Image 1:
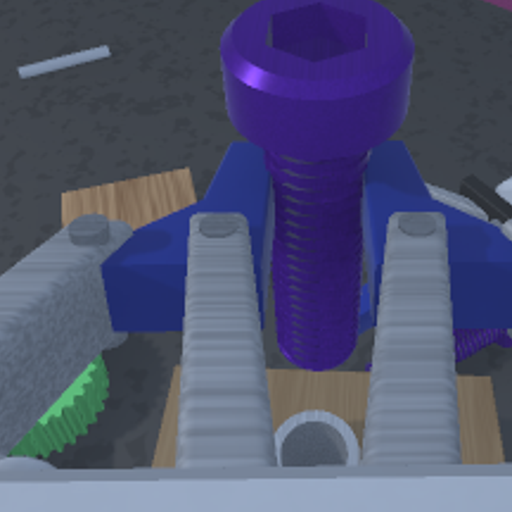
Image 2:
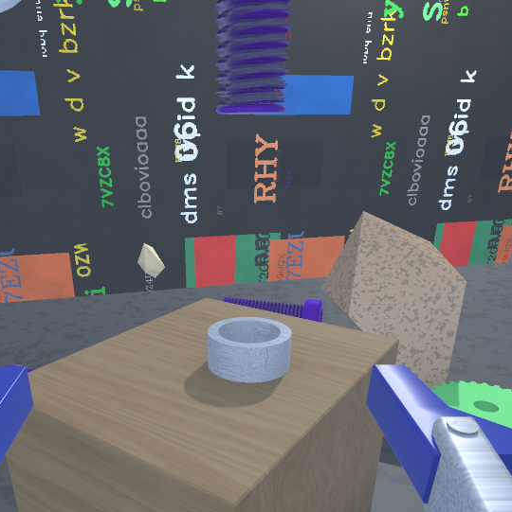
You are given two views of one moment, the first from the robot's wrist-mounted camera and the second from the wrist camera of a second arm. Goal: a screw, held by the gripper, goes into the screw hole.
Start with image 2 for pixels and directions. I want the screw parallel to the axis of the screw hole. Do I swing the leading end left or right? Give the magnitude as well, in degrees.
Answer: 0°
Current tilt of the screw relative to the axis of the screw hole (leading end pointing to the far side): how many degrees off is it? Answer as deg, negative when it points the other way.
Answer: 0
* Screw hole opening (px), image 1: (314, 454)
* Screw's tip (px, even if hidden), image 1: (317, 335)
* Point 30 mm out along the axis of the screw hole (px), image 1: (313, 391)
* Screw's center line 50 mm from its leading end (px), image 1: (317, 139)
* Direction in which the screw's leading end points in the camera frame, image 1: [-0.01, 0.76, 0.65]
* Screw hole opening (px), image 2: (249, 331)
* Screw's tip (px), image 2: (251, 113)
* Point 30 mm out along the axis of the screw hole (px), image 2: (252, 215)
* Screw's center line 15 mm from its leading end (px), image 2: (252, 32)
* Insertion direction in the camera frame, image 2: [0.01, 0.90, 0.43]
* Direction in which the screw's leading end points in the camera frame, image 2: [0.01, 0.90, 0.43]
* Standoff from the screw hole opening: 51.9 mm
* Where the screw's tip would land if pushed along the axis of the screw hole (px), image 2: (246, 332)
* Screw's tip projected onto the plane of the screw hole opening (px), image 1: (318, 455)
